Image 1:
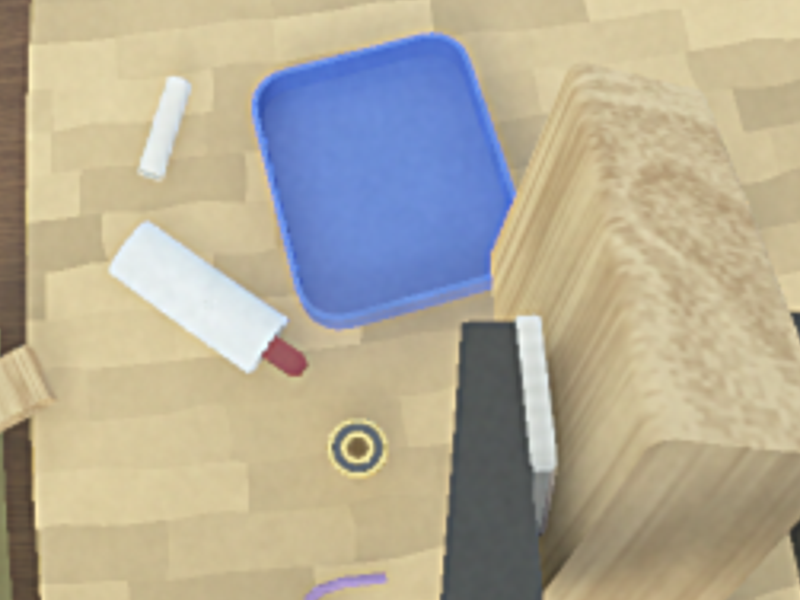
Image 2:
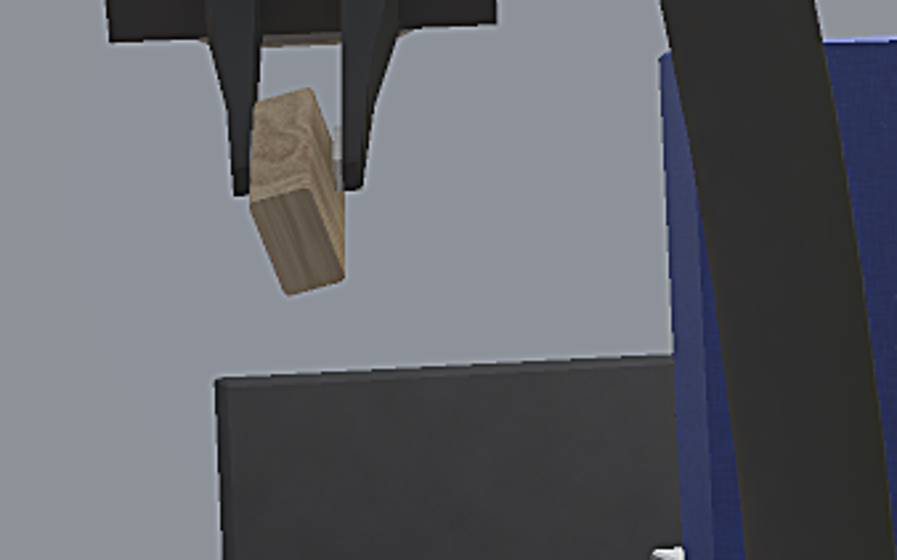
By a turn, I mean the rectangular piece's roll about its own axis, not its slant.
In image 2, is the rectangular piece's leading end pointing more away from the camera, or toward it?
toward
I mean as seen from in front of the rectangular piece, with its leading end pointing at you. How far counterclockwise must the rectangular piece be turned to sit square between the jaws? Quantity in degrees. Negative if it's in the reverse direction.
-15.0
